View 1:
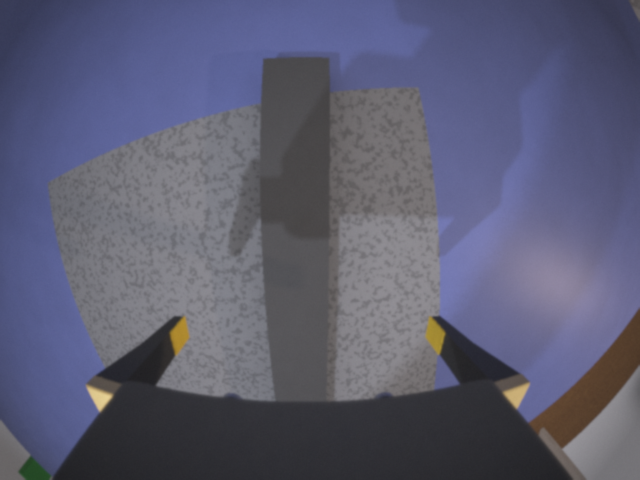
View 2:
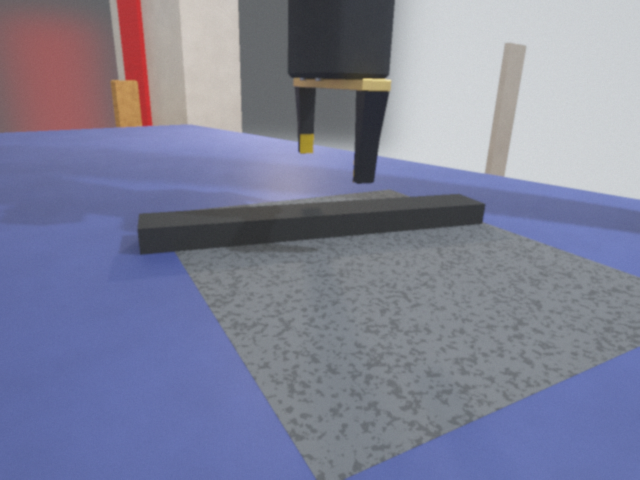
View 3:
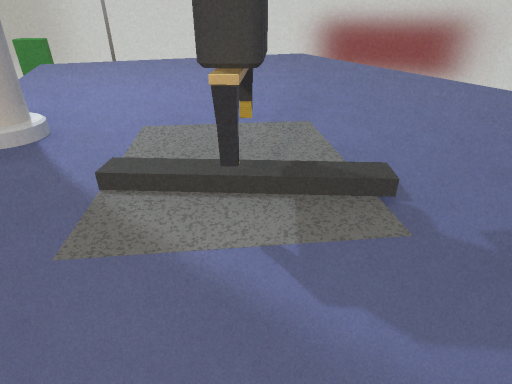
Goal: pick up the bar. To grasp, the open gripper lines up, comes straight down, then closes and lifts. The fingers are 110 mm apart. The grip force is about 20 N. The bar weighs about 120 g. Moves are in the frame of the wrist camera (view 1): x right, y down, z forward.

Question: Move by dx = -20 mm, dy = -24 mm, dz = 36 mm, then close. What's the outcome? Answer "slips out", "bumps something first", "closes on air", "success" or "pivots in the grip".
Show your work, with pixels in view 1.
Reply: Open fingertips: (183, 266) and (372, 268)
Their height above the table: 5 mm
Way in: clear.
The fingers overlap it by 12 mm from their tips.
Width at the pads: 34 mm
Once gripped, the pads press on it head-on.
Weight: about 120 g
Center of mass: (297, 291), 12 mm horizontally from the middle of where it's gripped
The pads can hold that.
Answer: success
